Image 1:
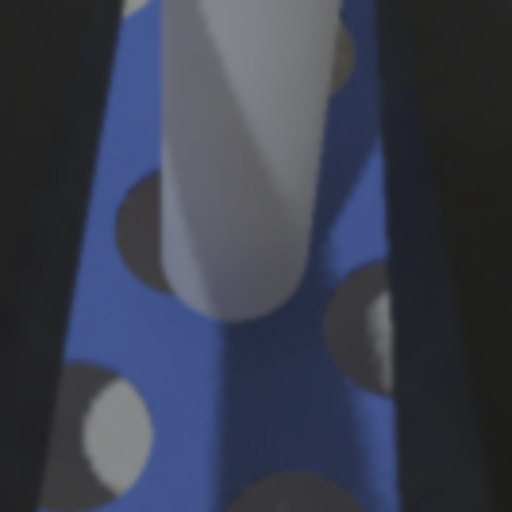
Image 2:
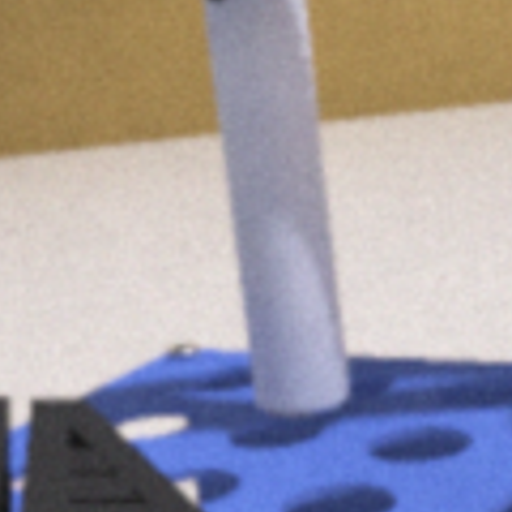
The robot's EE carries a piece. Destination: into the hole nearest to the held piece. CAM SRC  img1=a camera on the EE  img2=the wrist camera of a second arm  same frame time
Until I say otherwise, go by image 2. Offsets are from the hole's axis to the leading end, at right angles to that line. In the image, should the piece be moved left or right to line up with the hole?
Left
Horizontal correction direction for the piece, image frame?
left
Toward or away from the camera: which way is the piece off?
Away from the camera
